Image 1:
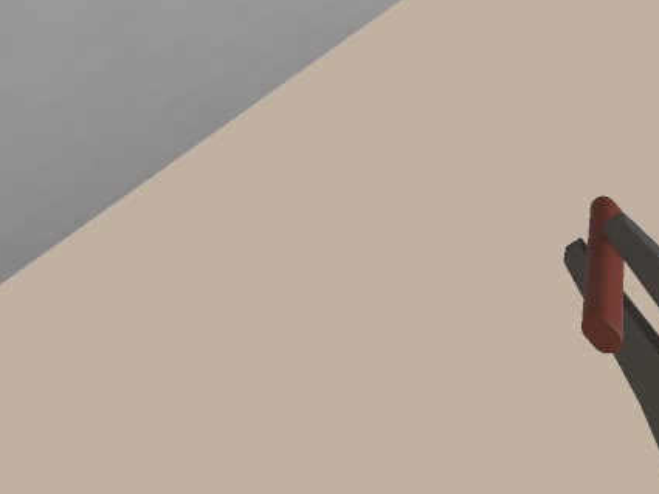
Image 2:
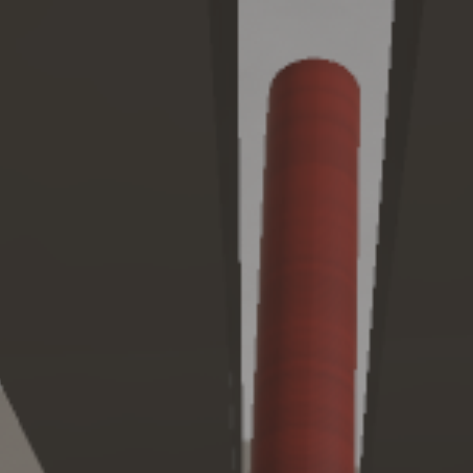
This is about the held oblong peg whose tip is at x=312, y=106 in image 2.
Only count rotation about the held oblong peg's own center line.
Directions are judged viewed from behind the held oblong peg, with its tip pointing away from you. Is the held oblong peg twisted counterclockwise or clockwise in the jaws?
Clockwise
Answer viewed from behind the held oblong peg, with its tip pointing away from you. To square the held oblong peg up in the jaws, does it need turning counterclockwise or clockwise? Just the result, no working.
Counterclockwise
